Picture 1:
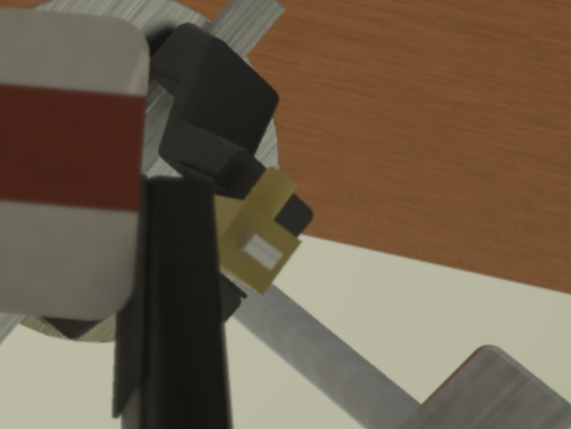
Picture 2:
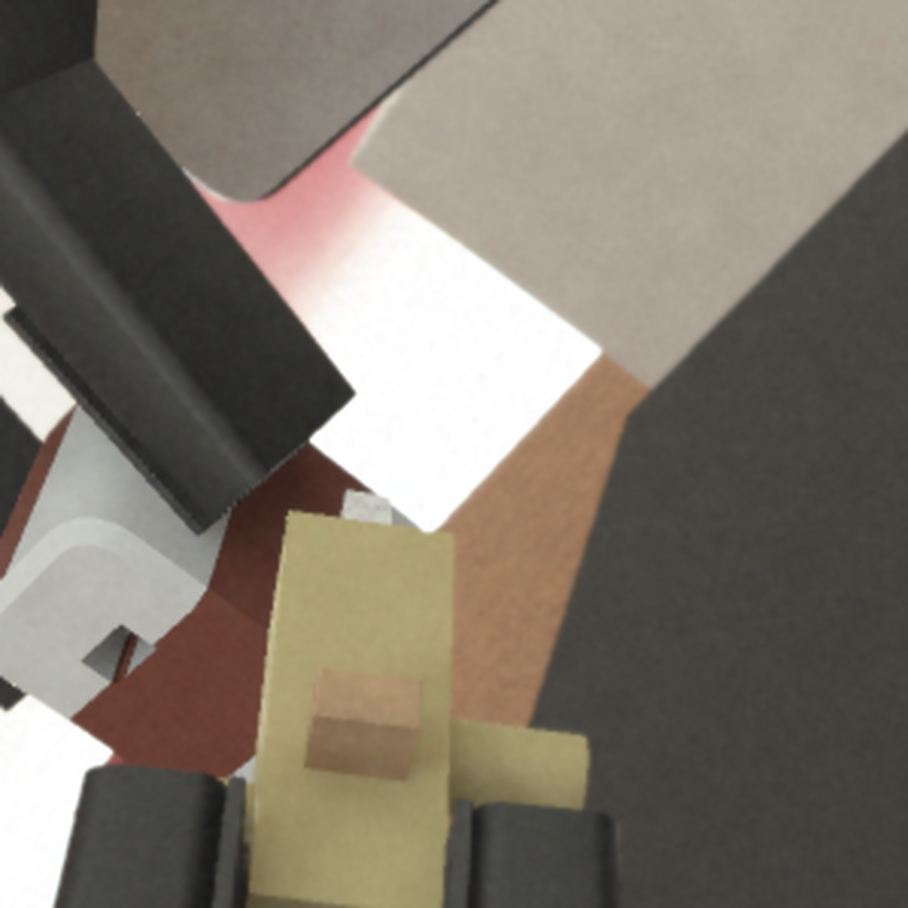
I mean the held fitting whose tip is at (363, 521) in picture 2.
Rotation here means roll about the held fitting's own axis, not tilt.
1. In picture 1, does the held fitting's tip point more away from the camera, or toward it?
toward
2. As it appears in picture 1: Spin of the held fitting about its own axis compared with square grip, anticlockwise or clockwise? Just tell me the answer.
anticlockwise
